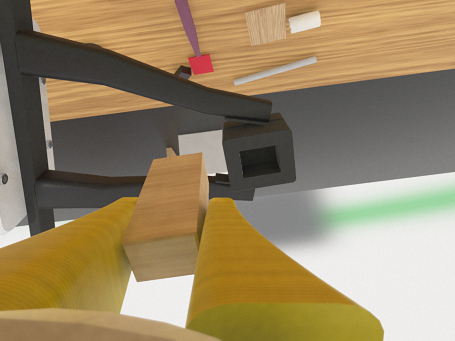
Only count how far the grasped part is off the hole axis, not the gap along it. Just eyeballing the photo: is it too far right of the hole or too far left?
It's too far left.

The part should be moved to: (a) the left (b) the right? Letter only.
b

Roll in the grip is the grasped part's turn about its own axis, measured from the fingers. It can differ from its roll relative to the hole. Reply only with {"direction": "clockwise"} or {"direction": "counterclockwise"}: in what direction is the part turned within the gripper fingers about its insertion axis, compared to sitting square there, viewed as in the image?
{"direction": "counterclockwise"}

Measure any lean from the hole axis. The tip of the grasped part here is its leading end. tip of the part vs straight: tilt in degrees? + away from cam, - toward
-2.0°

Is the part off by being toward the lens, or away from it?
Toward the lens, 15.2 mm.

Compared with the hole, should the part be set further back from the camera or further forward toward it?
Further back

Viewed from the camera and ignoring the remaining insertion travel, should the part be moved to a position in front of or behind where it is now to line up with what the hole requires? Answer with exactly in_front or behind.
behind

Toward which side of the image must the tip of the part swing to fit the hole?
Right
